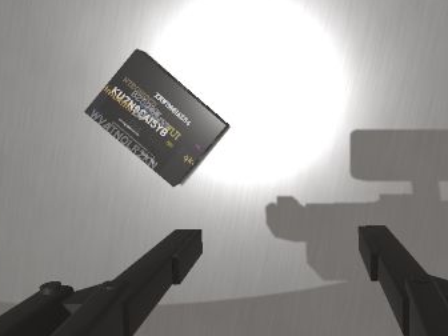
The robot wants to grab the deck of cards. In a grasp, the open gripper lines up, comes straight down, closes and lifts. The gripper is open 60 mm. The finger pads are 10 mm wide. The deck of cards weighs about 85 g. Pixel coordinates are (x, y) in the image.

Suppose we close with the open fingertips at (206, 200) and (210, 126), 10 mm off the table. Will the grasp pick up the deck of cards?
No.
